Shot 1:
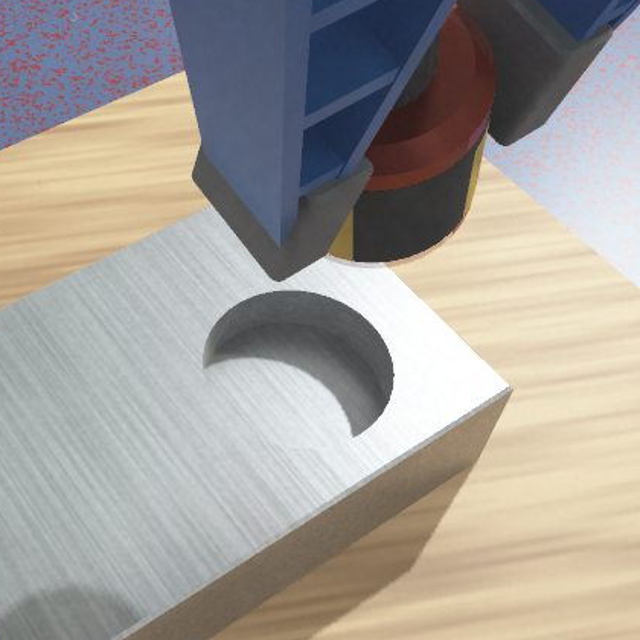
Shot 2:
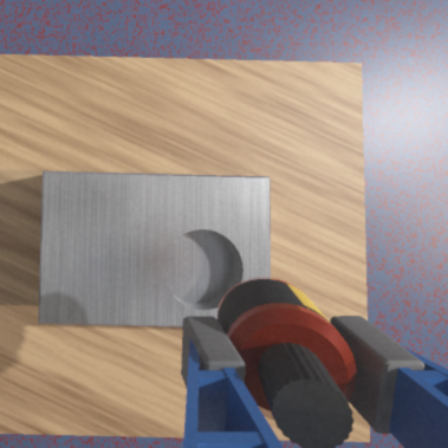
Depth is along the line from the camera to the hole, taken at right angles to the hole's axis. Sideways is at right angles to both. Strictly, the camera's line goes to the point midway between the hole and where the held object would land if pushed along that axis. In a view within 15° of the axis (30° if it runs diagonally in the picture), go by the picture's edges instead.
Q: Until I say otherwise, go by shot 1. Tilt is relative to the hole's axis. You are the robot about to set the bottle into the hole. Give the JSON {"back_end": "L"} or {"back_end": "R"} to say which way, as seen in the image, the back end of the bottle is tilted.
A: {"back_end": "L"}
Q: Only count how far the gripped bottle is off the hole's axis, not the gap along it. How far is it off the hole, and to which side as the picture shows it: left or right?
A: 3.9 mm to the right
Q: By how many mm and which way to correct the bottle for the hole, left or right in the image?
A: 3.9 mm left
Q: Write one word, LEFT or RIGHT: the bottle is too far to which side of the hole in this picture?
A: RIGHT
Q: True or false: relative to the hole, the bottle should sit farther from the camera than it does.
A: True
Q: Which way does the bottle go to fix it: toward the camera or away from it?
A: Away from the camera, 1.9 mm.
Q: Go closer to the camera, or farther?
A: Farther.
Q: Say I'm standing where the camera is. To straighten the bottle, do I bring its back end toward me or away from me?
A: Away
